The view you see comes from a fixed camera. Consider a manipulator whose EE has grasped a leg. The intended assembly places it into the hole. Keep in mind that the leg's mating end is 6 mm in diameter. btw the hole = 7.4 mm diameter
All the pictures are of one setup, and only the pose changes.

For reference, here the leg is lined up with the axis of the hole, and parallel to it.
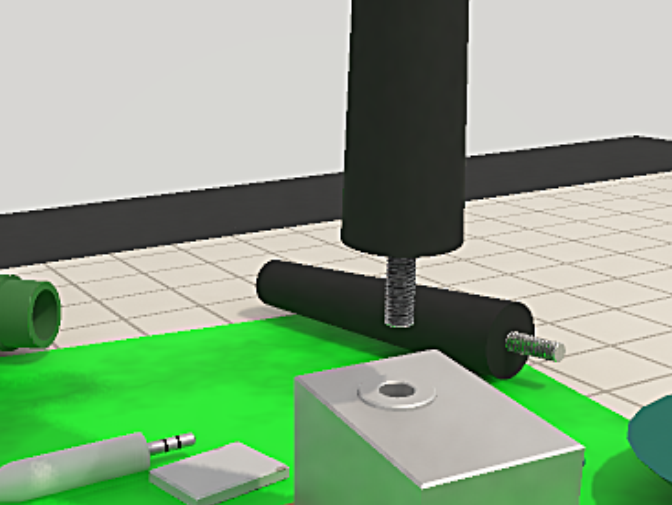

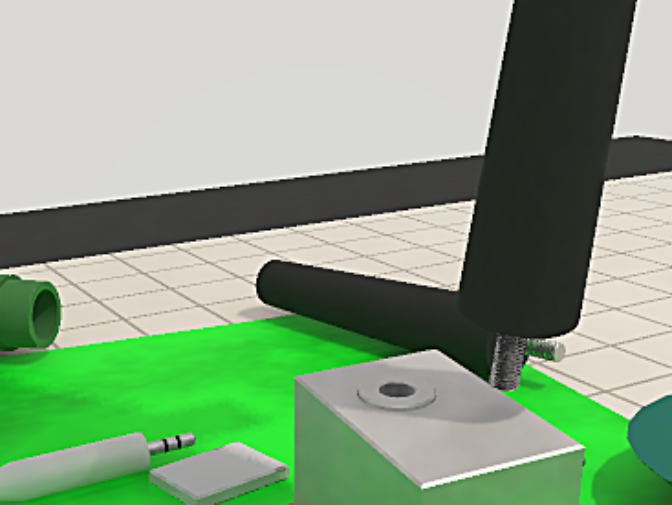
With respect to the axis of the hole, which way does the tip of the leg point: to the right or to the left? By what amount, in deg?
left, 5°
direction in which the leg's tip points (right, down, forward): [-0.08, 0.87, 0.48]
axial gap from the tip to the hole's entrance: 2 mm

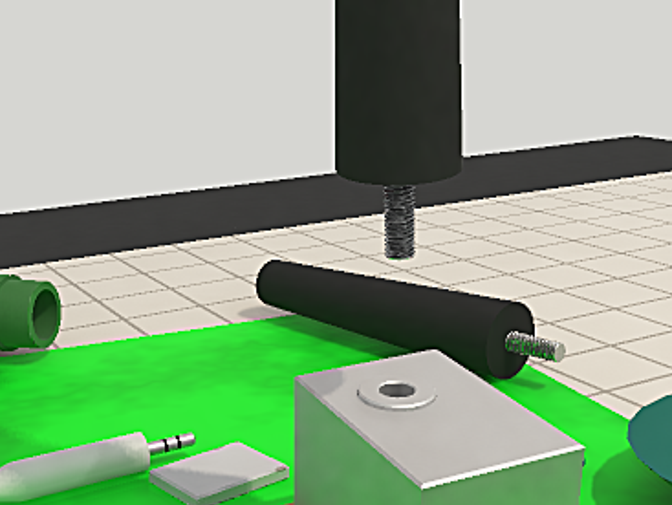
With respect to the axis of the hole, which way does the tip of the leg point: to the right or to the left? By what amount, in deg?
right, 2°
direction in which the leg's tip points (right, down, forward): [0.04, 0.92, 0.39]
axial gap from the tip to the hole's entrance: 29 mm

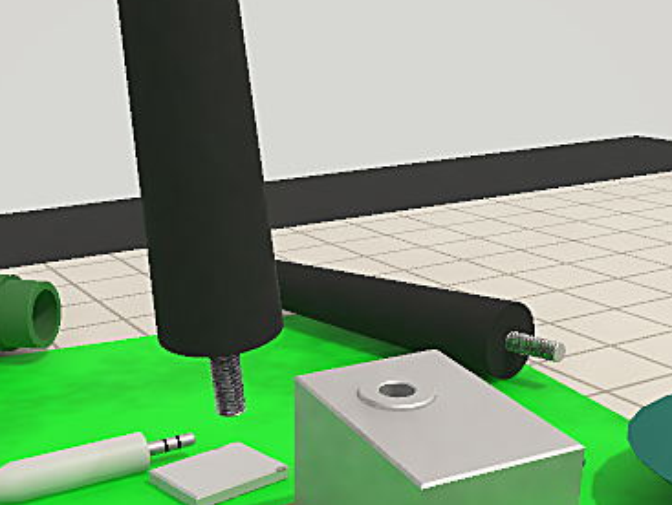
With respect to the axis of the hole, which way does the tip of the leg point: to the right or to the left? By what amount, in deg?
right, 5°
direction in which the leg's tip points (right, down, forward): [0.08, 0.91, 0.41]
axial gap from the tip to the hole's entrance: 0 mm
